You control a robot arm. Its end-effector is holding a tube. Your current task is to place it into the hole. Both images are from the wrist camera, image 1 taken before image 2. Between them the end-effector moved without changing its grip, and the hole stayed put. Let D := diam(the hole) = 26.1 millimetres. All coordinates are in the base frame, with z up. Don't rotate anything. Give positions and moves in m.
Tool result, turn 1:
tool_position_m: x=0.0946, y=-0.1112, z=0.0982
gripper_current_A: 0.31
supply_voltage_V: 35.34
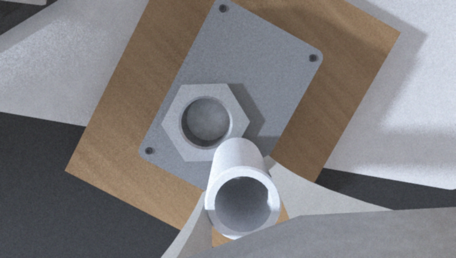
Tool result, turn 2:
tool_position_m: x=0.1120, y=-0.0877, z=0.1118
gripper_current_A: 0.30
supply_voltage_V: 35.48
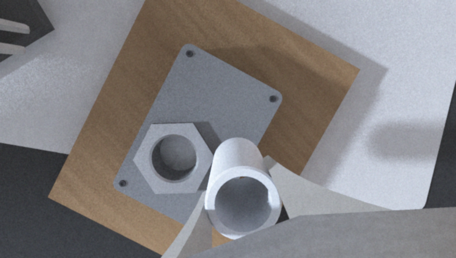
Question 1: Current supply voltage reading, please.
35.48 V

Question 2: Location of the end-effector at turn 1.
x=0.0946, y=-0.1112, z=0.0982
